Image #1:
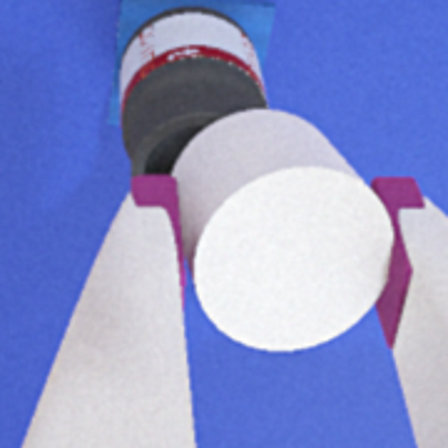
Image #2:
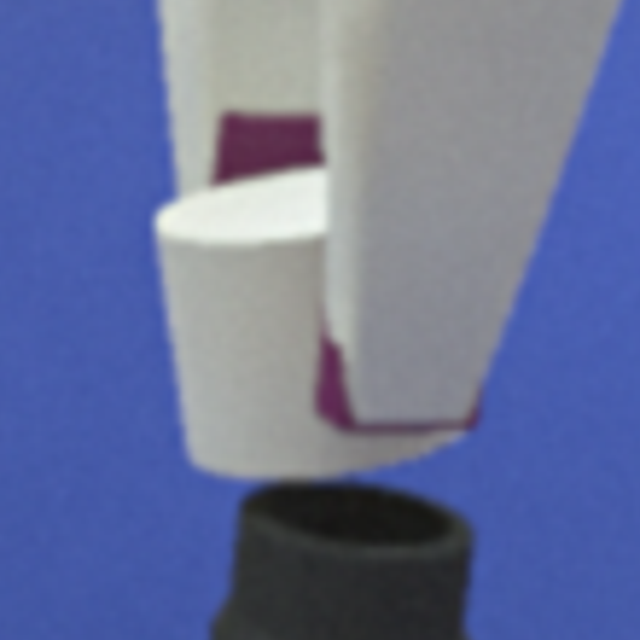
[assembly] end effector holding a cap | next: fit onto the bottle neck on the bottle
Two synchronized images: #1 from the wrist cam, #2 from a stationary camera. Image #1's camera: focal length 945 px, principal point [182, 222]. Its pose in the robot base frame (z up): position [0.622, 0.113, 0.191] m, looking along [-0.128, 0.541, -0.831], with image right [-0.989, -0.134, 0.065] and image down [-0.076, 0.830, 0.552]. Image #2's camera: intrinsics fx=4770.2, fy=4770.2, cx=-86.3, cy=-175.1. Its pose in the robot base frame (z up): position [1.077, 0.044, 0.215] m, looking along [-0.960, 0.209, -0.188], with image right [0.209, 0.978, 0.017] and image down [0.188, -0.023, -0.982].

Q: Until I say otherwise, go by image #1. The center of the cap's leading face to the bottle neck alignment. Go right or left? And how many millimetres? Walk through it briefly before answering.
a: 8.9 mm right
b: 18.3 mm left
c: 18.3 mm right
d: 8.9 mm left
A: Leading end at [254, 193], bottle neck at [201, 174]
Gap along the axis ≈ 6.0 mm
Pushed straight on, it lands at [250, 174]
Its miss has a component of 48.5 px right
Scale that way ≈ 5.42 px/mm
Offset = 48.5 / 5.42 = 8.9 mm
=> d
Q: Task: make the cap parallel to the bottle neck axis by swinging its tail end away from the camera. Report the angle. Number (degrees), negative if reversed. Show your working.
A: Leading end at [254, 193]
20 mm back along its center line: [283, 242]
If it were straight, that would be at [268, 265]
The difference has a component of 18.0 px toward the camera
At about 4.67 px/mm, that's 18.0 / 4.67 = 3.9 mm
Its tail end leans asin(3.9 / 20) = 11° that way, so its leading end points away from the camera
=> 11
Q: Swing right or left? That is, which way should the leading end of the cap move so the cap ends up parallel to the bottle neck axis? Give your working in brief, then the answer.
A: Leading end at [254, 193]
20 mm back along its center line: [283, 242]
If it were straight, that would be at [268, 265]
The difference has a component of 18.2 px right
At about 6.18 px/mm, that's 18.2 / 6.18 = 2.9 mm
Its tail end leans asin(2.9 / 20) = 8° that way, so its leading end points left
=> right
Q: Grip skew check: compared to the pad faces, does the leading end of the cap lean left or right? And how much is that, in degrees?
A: left, 6°
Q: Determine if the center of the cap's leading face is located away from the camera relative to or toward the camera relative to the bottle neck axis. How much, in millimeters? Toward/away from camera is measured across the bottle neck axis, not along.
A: away, 1.6 mm
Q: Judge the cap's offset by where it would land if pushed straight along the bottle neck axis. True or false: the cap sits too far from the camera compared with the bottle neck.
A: True
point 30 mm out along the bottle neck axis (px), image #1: [215, 282]
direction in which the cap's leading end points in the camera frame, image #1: [-0.17, -0.43, 0.89]
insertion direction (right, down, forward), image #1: [-0.05, -0.62, 0.79]
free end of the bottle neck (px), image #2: [357, 515]
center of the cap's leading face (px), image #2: [330, 437]
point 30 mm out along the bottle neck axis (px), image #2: [387, 252]
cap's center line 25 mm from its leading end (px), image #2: [299, 220]
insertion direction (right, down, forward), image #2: [-0.09, 0.98, 0.17]
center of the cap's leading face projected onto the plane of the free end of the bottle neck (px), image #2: [324, 488]
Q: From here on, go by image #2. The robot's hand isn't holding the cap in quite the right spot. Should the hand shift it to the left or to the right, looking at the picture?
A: It should shift it to the right.
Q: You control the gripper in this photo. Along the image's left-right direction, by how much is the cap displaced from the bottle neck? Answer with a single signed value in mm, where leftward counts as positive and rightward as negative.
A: +3.9 mm
